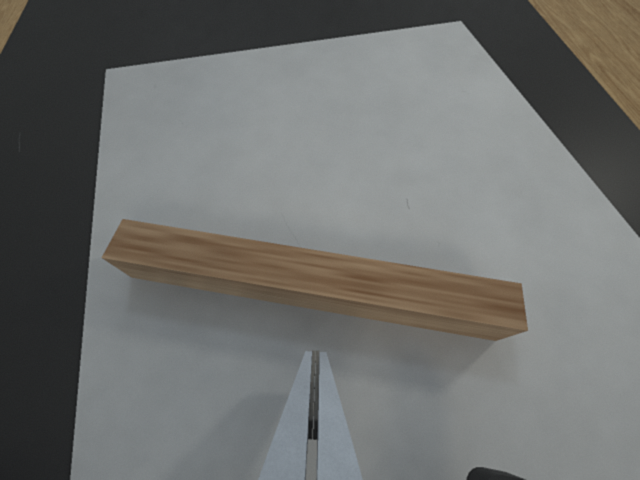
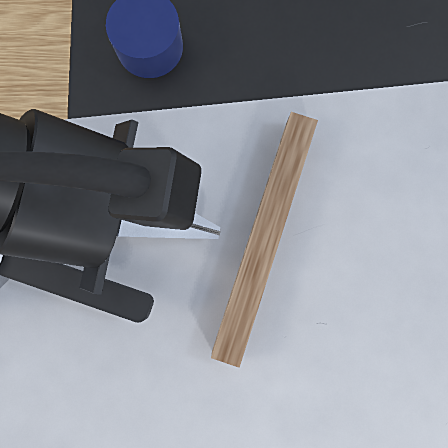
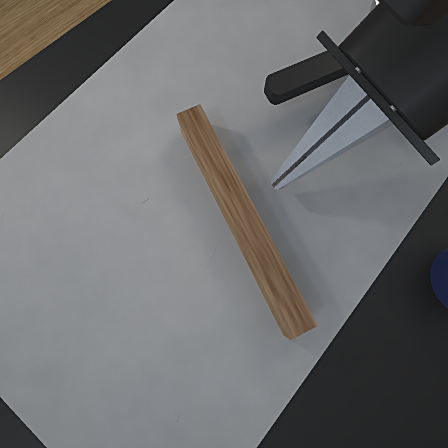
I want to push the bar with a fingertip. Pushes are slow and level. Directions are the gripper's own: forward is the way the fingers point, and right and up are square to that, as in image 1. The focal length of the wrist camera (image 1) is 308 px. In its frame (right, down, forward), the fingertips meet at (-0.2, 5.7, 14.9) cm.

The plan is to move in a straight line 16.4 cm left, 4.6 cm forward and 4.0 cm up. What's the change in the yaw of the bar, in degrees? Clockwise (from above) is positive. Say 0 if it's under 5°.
0

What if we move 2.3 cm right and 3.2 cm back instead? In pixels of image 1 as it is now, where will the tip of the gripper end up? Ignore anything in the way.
(373, 419)

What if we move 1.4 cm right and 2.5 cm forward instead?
(341, 327)

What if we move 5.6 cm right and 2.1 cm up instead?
(440, 328)

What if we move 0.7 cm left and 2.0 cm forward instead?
(304, 331)

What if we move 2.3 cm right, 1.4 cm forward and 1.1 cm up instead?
(361, 323)
